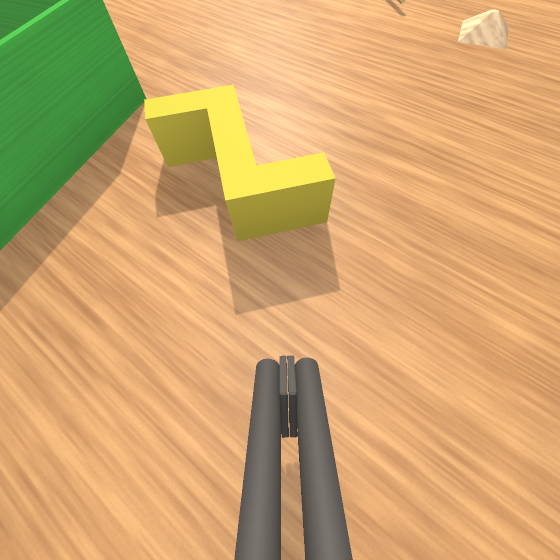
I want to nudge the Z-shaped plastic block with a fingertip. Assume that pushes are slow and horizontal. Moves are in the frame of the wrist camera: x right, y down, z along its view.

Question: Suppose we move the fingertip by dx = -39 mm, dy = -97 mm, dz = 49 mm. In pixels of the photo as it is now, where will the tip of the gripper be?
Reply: (209, 154)

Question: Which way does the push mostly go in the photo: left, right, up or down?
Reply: up

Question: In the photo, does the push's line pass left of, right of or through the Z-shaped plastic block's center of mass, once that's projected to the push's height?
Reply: Left of it

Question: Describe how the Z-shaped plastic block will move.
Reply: It slides, and turns clockwise by about 20° (seen from above).

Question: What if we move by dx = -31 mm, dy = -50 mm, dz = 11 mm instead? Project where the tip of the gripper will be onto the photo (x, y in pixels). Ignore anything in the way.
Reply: (203, 234)

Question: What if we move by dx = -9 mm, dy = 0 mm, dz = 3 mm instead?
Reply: (262, 373)
